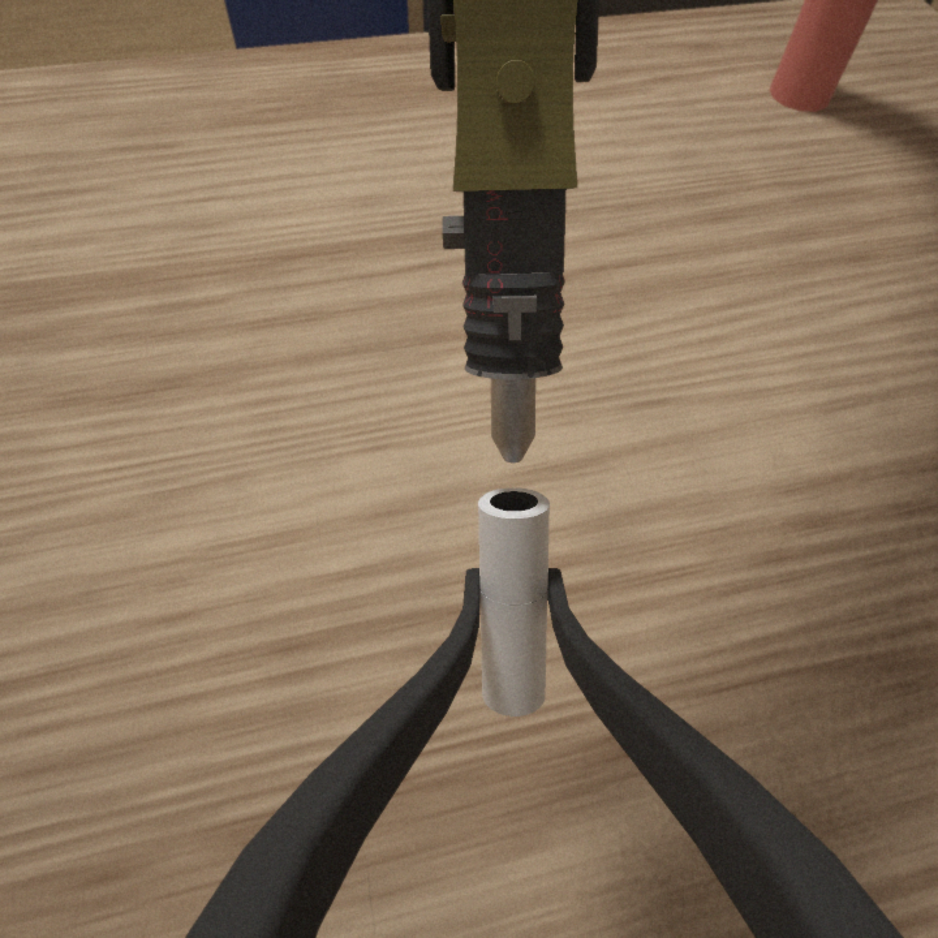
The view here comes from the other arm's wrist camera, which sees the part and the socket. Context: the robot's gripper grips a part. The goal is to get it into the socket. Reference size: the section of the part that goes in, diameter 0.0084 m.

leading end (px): (513,459)
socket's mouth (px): (513,501)
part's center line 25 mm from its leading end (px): (513,329)
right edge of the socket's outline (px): (538,501)
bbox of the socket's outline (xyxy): [489, 491, 538, 511]
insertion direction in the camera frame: [0.02, 0.93, 0.37]
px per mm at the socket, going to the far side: 2.1
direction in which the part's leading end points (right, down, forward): [0.02, 0.93, 0.37]
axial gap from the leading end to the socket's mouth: 8.0 mm
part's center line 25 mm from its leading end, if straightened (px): (513,329)
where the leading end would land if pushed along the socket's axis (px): (513,497)

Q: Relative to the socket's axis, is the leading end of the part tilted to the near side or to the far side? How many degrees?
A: 0°
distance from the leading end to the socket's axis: 1.8 mm
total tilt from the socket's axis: 0°
